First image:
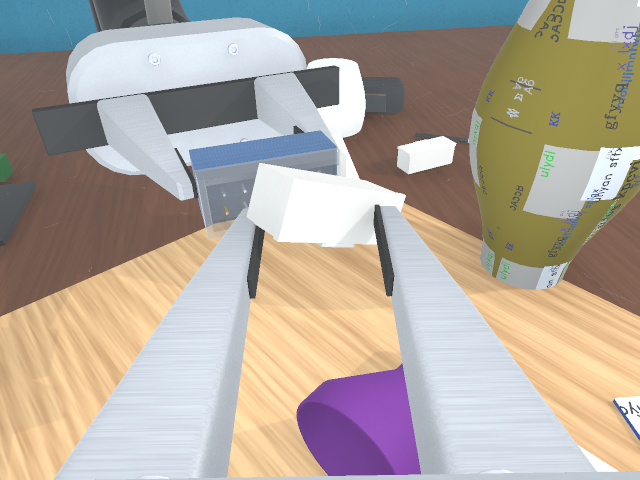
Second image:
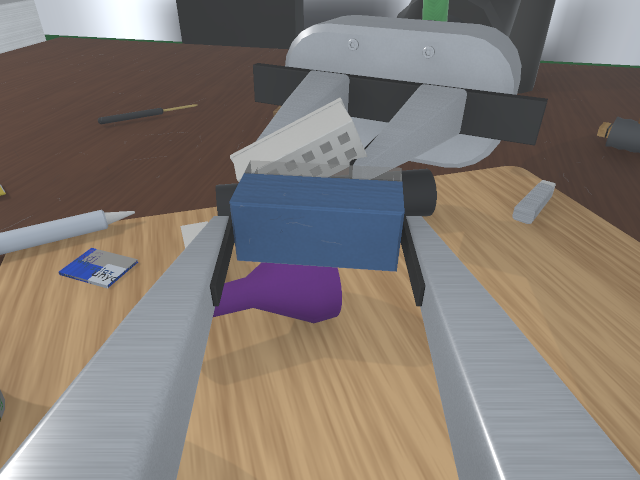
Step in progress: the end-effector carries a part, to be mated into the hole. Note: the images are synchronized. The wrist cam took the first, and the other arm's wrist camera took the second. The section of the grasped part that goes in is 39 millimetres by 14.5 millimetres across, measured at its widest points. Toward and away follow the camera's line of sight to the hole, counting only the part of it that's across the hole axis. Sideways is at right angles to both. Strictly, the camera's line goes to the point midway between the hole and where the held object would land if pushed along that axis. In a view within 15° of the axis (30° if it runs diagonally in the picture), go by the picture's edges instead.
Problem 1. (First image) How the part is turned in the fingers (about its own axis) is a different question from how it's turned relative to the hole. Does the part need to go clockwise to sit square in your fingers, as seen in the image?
No

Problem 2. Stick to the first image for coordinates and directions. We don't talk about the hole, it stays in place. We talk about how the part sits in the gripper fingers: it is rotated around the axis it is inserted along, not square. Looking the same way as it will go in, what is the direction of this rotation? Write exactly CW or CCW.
CW

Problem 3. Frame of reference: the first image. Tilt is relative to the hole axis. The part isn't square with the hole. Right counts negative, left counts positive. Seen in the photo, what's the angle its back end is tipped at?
-19°

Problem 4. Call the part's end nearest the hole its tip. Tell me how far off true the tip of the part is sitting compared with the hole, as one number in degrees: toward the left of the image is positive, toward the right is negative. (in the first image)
19°

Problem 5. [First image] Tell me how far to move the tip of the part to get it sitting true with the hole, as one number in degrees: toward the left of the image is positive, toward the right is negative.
-19°

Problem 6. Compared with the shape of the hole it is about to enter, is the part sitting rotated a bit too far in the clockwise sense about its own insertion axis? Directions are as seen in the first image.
Yes

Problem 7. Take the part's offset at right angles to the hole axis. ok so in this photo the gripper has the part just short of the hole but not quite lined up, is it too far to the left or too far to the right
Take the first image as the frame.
too far to the right

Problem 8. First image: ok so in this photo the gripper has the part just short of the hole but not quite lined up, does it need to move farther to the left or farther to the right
farther to the left
